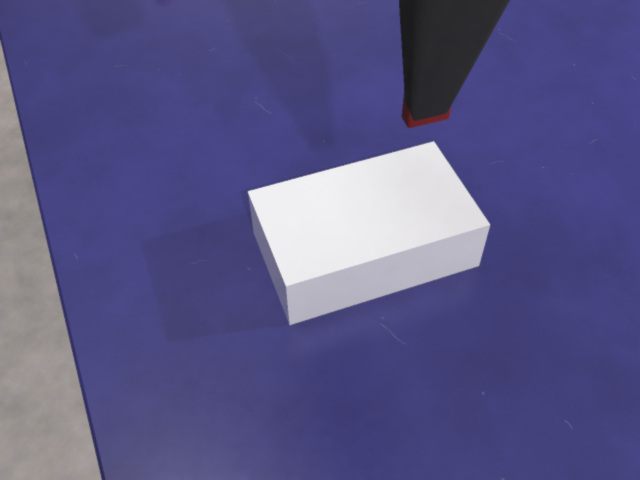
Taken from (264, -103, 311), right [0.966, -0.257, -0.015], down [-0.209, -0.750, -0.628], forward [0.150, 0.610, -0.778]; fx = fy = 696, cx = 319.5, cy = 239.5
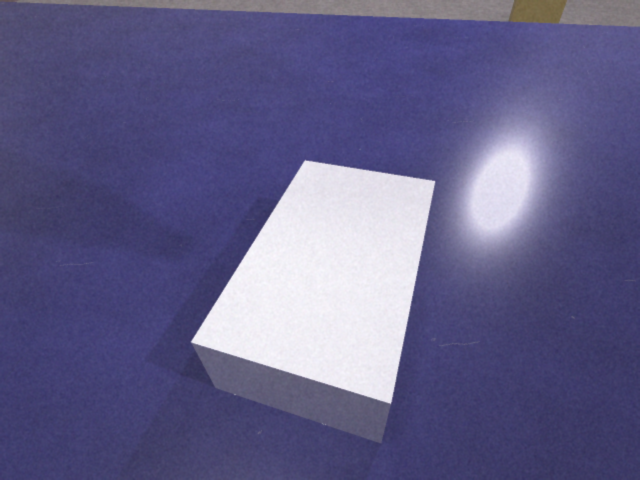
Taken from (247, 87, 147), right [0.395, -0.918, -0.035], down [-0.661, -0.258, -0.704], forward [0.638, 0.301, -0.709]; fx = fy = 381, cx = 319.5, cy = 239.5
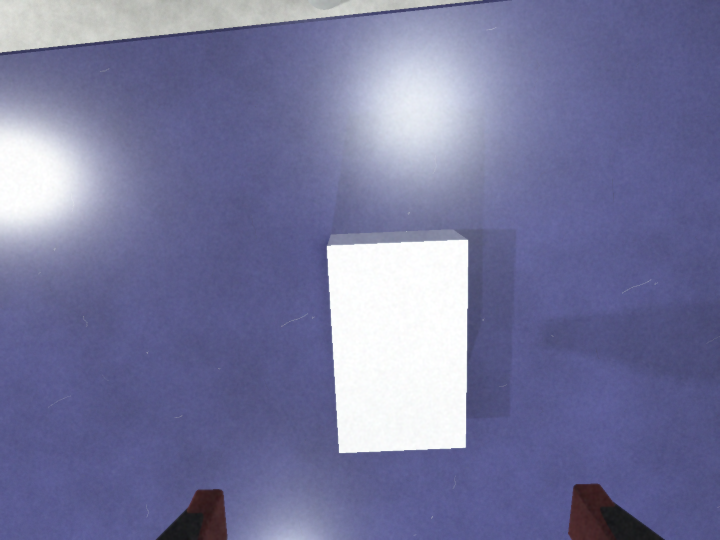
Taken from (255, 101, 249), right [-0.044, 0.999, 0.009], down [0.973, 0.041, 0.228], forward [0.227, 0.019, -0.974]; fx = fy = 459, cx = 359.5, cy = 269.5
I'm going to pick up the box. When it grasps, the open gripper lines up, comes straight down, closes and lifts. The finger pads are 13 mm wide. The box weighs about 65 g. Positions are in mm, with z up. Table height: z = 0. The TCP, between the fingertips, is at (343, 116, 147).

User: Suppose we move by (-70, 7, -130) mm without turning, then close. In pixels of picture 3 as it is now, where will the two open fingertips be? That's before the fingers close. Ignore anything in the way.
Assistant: (309, 202) and (487, 200)

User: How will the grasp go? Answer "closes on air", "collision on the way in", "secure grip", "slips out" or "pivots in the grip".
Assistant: closes on air
